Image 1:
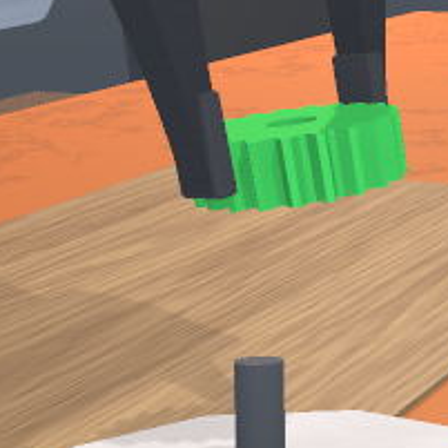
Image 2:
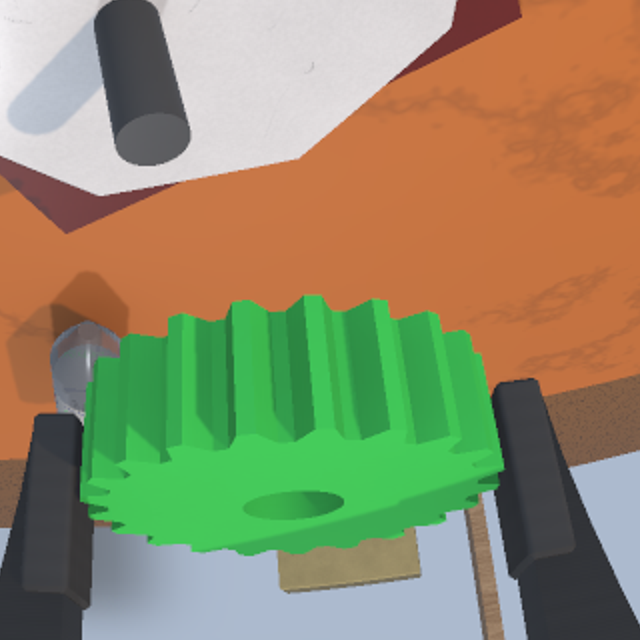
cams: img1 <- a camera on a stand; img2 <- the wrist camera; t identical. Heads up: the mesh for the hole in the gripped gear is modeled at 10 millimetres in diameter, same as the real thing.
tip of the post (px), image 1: (258, 360)
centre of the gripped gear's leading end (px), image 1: (302, 184)
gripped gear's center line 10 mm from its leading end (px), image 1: (293, 134)
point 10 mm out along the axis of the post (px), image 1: (257, 310)
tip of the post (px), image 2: (153, 140)
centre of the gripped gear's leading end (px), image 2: (285, 395)
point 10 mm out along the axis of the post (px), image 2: (168, 203)
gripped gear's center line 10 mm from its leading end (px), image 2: (292, 482)
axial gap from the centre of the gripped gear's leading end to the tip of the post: 35 mm
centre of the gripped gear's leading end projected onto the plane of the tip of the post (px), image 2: (213, 156)
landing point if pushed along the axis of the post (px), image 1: (304, 357)
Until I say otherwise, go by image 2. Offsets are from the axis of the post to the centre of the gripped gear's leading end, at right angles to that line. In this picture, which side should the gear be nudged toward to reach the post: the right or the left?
It should be nudged toward the left.
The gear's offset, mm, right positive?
7 mm
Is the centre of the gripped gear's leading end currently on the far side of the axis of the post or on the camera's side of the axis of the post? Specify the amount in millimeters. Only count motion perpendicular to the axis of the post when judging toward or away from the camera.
far side, 6 mm
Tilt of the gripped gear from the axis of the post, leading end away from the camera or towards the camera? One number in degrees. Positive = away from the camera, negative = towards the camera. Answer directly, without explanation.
1.5
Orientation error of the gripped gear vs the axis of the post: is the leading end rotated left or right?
right
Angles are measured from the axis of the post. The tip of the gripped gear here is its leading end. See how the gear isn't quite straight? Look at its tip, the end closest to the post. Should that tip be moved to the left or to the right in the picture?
Left
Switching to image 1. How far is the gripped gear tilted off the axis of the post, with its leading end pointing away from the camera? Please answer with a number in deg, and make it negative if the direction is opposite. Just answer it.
8.2
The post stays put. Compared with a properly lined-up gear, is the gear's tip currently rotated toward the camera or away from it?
The tip is rotated 8.2° away from the camera.
